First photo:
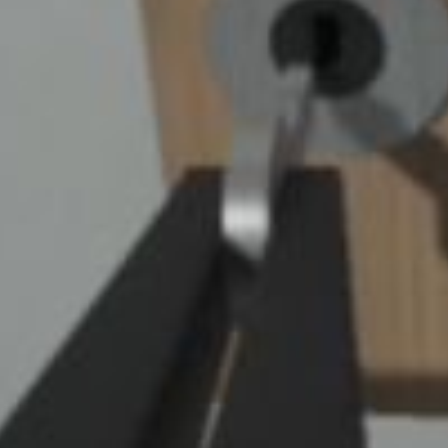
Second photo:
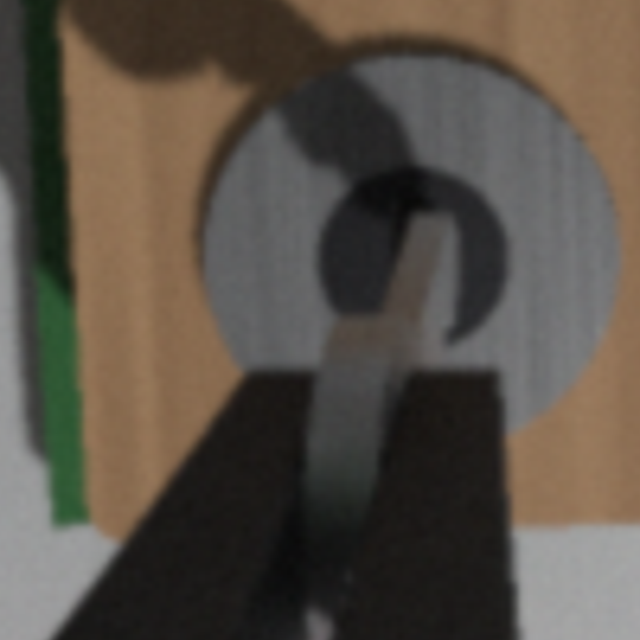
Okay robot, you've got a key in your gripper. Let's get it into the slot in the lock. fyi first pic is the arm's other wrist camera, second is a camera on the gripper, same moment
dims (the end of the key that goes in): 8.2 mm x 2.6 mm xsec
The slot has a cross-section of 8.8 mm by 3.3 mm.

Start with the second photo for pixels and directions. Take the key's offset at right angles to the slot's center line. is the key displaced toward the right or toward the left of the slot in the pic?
toward the right

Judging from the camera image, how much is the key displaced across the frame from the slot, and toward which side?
2 mm toward the right

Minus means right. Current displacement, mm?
-2 mm

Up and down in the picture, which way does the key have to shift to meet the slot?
Down

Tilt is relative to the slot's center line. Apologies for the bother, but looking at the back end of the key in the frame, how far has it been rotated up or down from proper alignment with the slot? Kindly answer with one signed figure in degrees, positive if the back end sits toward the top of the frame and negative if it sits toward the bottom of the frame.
-8°

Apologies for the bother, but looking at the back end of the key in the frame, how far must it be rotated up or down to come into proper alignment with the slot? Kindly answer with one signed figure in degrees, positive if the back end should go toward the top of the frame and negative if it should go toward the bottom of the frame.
+8°

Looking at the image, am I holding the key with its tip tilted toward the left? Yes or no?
No

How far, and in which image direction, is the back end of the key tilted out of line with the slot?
4° to the left
